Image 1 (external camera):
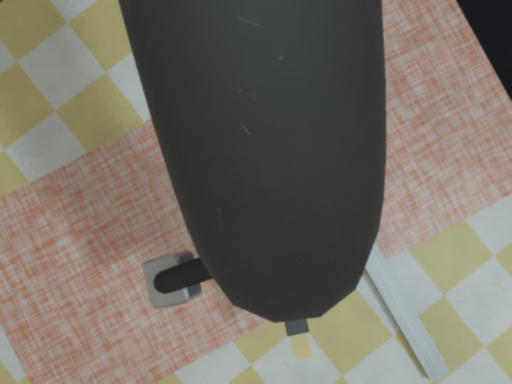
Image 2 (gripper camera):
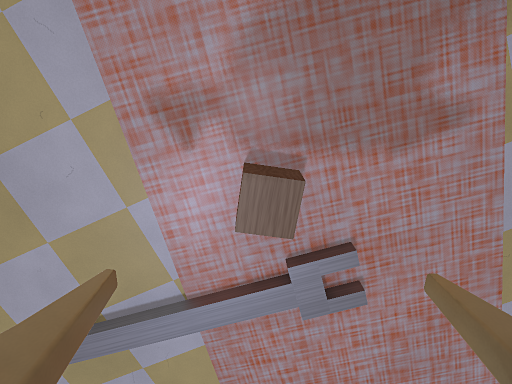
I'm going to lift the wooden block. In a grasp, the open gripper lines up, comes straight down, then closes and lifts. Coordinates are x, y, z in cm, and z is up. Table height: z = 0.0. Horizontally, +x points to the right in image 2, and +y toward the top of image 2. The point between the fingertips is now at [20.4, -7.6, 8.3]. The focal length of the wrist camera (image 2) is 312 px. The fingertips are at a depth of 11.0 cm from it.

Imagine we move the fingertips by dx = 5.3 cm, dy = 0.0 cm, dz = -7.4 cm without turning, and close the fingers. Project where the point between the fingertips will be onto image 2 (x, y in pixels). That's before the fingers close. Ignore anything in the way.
[355, 202]

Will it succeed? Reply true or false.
false

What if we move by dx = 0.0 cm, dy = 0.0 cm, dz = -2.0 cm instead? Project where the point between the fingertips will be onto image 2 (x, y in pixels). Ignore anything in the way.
[270, 251]

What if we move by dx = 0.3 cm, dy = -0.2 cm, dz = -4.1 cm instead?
[272, 231]
